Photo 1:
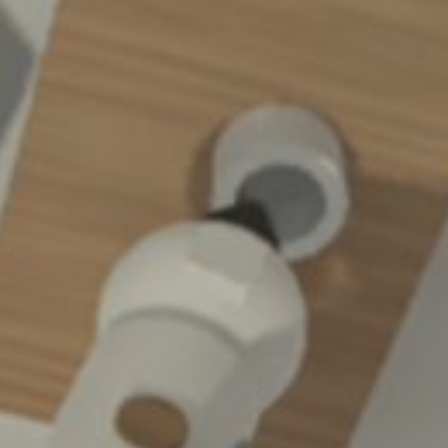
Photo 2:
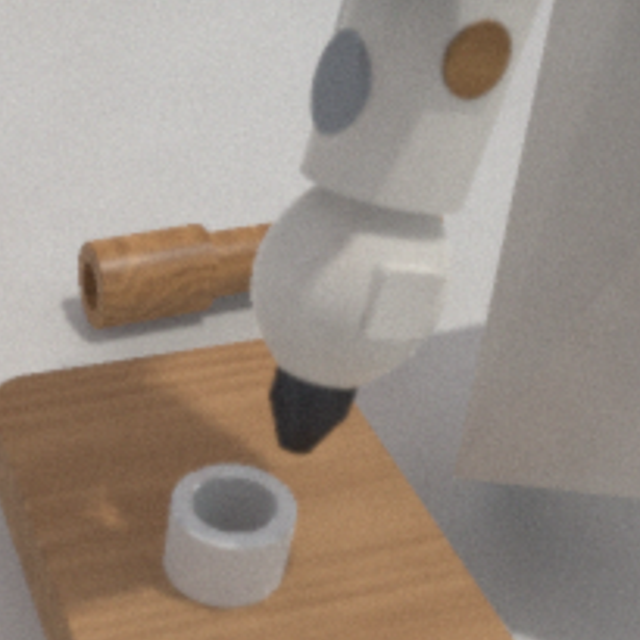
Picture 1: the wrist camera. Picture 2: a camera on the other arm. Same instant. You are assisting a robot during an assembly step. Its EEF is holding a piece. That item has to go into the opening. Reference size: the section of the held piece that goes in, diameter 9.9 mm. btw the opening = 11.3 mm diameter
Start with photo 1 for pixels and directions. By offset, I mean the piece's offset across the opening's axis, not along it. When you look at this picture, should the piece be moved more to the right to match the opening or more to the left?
right
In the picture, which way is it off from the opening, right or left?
left
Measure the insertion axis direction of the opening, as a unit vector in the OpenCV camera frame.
[0.02, -0.48, 0.87]
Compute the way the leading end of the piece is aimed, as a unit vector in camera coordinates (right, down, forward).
[0.28, -0.56, 0.78]
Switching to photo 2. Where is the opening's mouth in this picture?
(234, 503)
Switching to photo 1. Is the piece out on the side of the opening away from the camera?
No
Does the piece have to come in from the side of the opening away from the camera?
No
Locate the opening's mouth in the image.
(279, 205)
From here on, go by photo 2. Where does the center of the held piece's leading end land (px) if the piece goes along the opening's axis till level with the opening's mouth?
(279, 514)
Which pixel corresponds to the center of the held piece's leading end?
(294, 447)
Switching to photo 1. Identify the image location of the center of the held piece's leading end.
(251, 214)
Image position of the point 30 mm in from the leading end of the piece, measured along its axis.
(173, 387)
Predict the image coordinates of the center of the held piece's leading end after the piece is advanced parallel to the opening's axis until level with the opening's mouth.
(250, 170)
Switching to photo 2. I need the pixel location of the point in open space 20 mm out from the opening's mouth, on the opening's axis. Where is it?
(257, 374)
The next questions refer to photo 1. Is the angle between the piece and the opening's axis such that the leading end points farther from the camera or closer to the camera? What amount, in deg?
closer, 6 degrees
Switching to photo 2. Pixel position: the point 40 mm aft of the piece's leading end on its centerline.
(414, 85)
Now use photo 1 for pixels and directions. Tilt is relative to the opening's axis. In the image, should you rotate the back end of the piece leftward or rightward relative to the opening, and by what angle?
Rightward, 15°
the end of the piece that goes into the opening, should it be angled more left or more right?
left
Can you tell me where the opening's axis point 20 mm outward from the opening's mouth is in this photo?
(284, 292)
